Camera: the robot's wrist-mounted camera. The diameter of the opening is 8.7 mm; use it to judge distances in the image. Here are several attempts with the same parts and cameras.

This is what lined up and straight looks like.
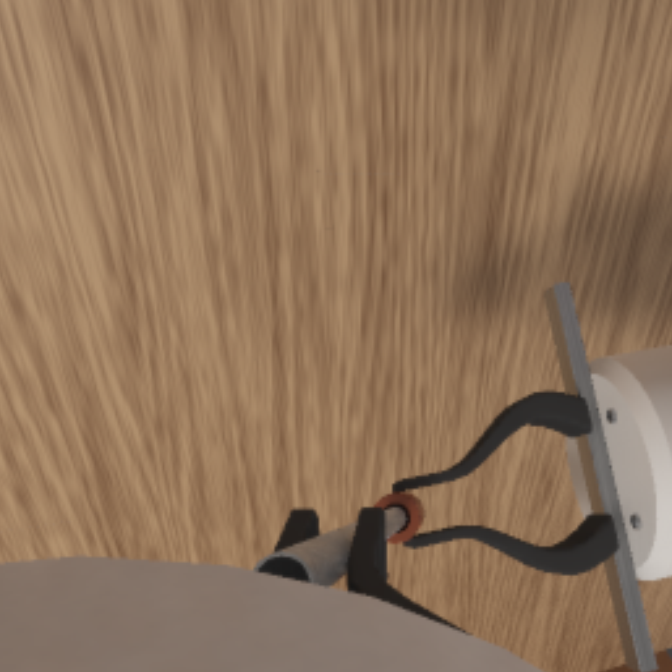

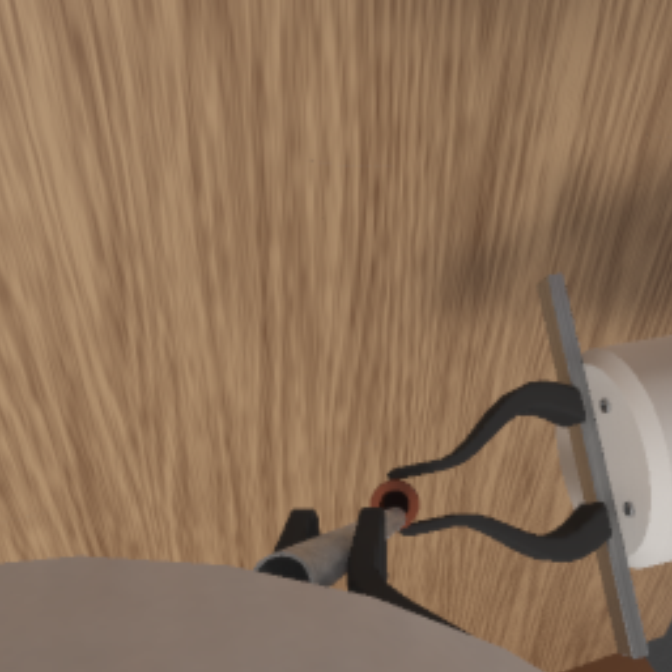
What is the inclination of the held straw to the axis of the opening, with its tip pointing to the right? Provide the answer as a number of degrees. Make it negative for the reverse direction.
2
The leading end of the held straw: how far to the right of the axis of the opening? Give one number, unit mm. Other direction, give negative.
0.2
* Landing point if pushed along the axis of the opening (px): (395,518)
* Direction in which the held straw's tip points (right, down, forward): [0.00, 0.11, 0.99]

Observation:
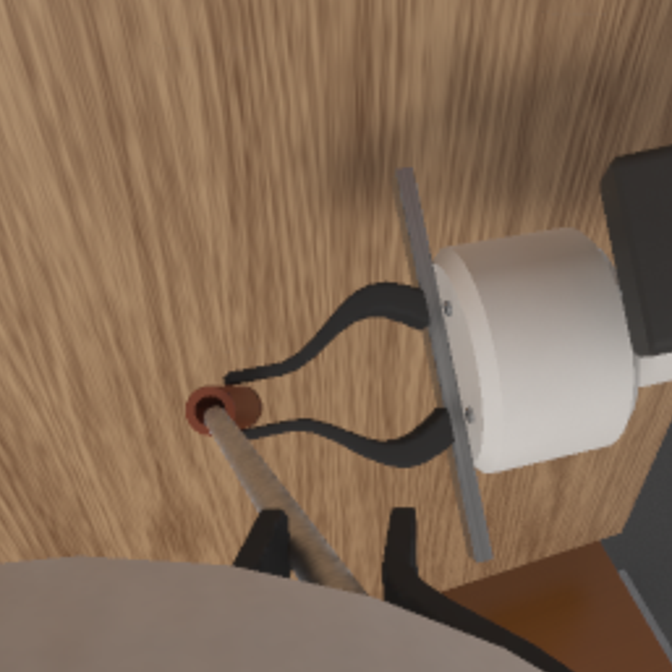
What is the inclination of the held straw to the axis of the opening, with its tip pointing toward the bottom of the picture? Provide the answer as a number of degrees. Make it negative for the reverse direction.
-11
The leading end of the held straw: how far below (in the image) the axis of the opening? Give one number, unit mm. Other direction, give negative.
2.2
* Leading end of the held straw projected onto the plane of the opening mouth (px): (223,417)
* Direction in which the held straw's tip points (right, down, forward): [-0.39, -0.15, 0.91]
